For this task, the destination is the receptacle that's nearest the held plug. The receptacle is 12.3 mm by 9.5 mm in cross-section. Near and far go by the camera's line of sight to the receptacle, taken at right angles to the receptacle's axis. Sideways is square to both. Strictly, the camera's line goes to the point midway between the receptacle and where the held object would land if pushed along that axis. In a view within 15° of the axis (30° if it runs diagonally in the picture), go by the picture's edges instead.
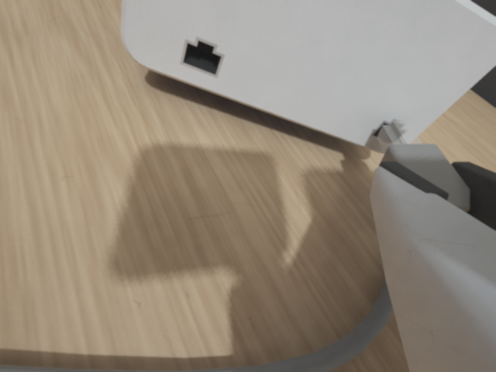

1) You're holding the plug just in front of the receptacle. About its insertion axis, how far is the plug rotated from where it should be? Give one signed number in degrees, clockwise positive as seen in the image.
-22.2°
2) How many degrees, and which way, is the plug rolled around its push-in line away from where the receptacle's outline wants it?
22.2° counterclockwise.
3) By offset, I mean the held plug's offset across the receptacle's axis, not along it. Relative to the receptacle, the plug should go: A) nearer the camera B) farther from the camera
B
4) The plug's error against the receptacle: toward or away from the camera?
Toward
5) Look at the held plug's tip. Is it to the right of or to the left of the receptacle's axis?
Right
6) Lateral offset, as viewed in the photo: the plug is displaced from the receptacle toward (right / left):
Right
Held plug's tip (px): (393, 131)
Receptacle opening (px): (388, 133)
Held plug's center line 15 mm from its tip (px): (407, 154)
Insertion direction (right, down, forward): [0.00, -0.75, 0.66]
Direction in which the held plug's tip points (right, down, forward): [0.00, -0.74, 0.67]
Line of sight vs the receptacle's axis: 45.0 degrees
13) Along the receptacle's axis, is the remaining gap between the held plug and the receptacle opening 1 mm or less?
No
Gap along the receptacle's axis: 4.6 mm
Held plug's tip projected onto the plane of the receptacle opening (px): (389, 124)
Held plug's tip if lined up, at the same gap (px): (392, 139)
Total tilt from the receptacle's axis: 0.5 degrees
